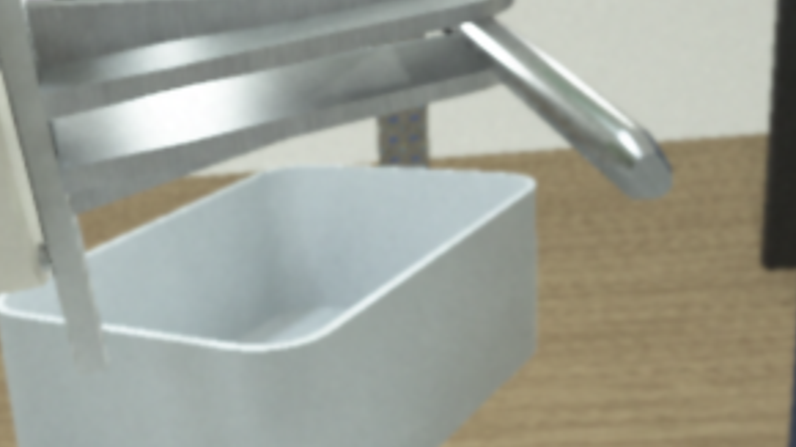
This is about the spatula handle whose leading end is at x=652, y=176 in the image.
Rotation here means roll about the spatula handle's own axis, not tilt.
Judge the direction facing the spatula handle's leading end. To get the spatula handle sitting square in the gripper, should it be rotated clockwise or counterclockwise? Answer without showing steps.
Clockwise
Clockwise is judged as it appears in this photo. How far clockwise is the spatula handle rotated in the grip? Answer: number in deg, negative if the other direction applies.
-30.1
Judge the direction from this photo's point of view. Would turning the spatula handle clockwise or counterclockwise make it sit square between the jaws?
Clockwise
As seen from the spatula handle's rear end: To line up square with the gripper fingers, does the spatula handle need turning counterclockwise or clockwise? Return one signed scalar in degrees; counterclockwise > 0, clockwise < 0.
30.1
